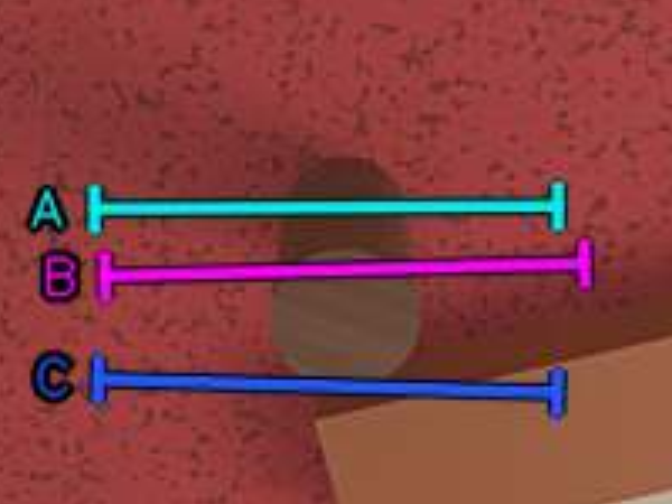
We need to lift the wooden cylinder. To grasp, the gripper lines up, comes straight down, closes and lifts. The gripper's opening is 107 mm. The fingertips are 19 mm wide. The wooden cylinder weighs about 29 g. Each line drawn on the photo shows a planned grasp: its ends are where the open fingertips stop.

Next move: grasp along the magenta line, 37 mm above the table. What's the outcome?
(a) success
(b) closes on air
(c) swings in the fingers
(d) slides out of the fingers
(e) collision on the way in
a
